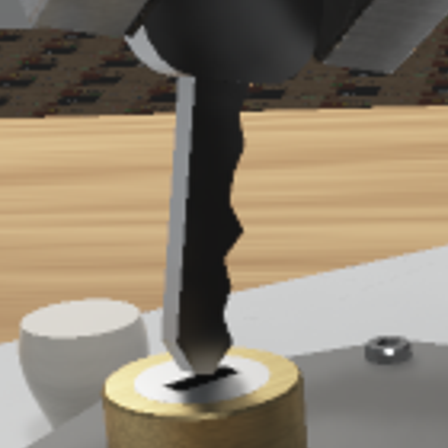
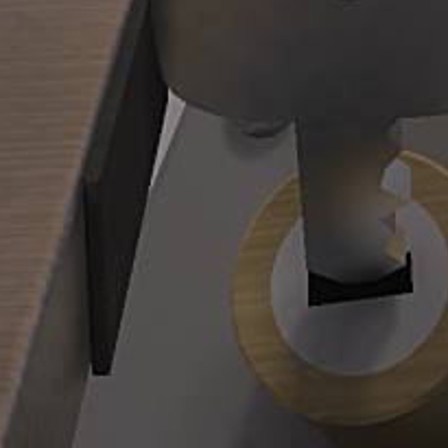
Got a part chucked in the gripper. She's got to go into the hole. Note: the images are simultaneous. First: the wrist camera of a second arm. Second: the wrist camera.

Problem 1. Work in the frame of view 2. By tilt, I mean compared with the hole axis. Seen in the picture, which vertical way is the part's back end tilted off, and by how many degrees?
Up, 6°
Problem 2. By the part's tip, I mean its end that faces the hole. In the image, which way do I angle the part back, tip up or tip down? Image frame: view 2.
Tip up
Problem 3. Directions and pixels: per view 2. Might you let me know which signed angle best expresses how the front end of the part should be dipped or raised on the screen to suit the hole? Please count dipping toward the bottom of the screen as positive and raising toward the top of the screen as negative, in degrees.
-6°
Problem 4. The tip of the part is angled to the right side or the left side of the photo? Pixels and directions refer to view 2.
It is angled to the left side.
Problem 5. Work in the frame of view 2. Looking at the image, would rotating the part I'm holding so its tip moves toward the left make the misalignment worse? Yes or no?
Yes
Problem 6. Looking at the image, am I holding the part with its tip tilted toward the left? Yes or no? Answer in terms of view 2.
Yes
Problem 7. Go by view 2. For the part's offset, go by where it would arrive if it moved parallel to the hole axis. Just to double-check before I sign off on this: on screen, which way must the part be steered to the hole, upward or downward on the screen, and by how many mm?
Downward, 0.9 mm
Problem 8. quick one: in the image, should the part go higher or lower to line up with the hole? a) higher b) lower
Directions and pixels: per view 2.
b
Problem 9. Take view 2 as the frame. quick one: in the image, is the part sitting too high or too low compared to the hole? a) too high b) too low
a
